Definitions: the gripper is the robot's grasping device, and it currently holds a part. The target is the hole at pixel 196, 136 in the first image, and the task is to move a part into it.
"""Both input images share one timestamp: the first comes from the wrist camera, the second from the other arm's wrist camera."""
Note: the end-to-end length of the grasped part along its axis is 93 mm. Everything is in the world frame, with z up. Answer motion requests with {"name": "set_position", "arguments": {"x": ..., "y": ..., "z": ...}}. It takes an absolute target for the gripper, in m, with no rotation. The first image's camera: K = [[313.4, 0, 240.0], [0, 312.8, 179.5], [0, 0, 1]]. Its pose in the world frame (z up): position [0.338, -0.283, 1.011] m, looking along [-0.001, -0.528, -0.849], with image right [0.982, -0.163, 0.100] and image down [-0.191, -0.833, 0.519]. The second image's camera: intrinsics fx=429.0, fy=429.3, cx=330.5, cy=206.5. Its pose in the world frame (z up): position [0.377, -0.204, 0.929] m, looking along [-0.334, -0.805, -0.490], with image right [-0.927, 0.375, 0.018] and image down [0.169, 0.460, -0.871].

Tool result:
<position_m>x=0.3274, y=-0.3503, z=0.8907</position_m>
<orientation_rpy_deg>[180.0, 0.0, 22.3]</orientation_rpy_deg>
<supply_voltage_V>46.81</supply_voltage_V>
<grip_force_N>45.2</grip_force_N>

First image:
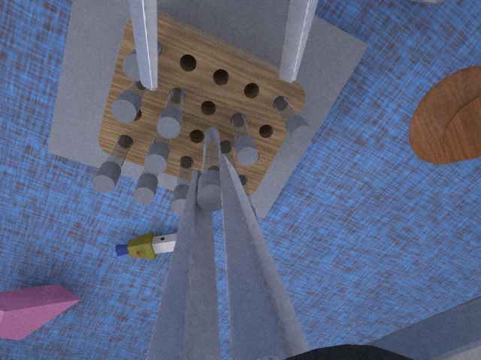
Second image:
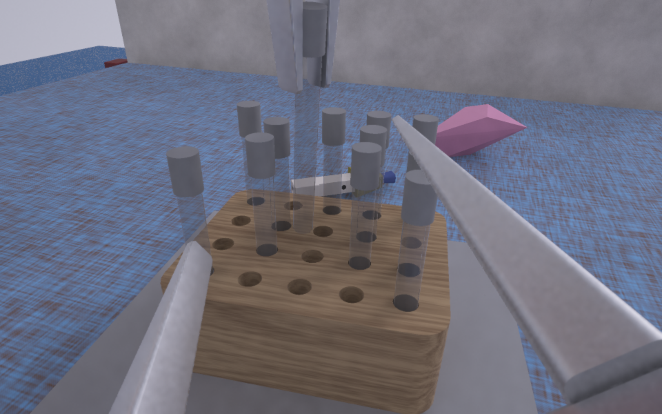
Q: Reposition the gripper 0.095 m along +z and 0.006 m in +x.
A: {"name": "set_position", "arguments": {"x": 0.3334, "y": -0.3503, "z": 0.9857}}

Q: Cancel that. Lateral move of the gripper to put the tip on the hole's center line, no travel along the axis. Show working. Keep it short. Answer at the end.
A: Now at x=0.3274, y=-0.3503, z=0.8907
Move by x=-0.0106, y=-0.0023, z=0.0000
x: 0.3274 - 0.0106 = 0.3168
y: -0.3503 - 0.0023 = -0.3526
z: 0.8907 + 0.0000 = 0.8907
So: {"name": "set_position", "arguments": {"x": 0.3168, "y": -0.3526, "z": 0.8907}}
